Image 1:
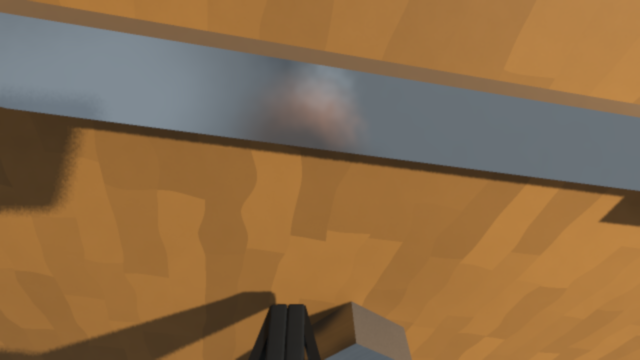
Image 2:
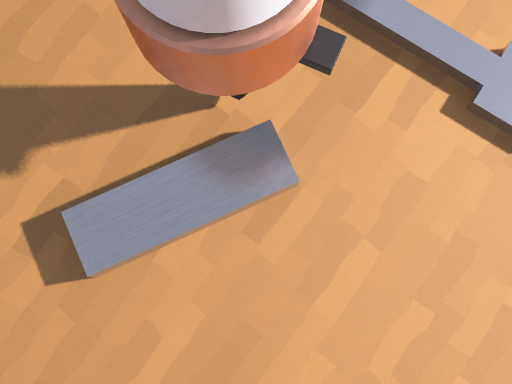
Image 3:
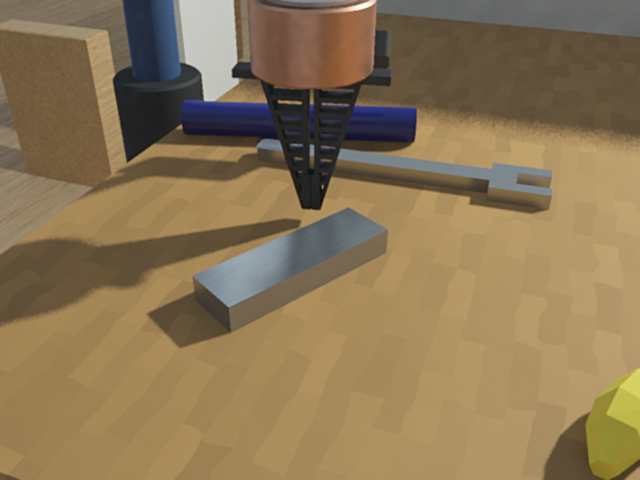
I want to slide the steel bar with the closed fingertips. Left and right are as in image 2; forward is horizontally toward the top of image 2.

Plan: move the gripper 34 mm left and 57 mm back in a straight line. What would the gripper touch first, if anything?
The steel bar
